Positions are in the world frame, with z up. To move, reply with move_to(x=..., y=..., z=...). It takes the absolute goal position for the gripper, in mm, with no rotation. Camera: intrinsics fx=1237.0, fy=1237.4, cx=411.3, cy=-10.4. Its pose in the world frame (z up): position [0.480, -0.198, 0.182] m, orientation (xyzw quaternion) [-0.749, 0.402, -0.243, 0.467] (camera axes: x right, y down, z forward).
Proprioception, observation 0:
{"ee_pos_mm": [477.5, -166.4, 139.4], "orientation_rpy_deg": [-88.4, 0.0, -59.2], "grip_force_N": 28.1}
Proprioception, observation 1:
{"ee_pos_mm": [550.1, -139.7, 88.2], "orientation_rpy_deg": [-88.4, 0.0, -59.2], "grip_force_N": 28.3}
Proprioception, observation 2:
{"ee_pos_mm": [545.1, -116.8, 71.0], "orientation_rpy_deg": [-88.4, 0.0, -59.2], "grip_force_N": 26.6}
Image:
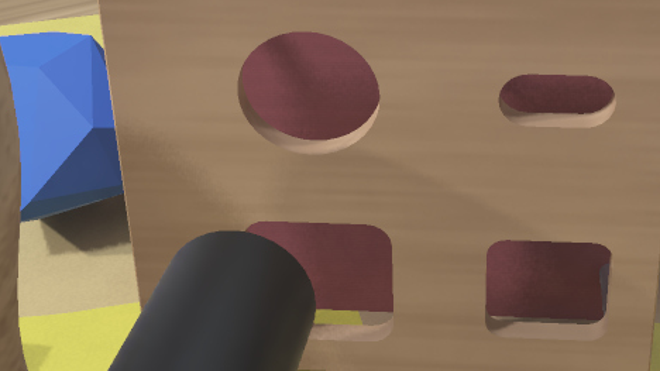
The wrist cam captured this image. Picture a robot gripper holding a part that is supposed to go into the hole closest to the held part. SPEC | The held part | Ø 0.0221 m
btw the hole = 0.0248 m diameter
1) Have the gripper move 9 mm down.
move_to(x=545.1, y=-116.8, z=62.0)

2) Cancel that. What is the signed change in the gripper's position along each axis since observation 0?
[67.6, 49.6, -68.4]

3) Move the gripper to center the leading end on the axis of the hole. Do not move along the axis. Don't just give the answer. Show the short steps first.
Now at [545.1, -116.8, 71.0]
Move by [1.7, -2.9, 5.7]
x: 545.1 + 1.7 = 546.8
y: -116.8 - 2.9 = -119.7
z: 71.0 + 5.7 = 76.7
Answer: move_to(x=546.8, y=-119.7, z=76.7)
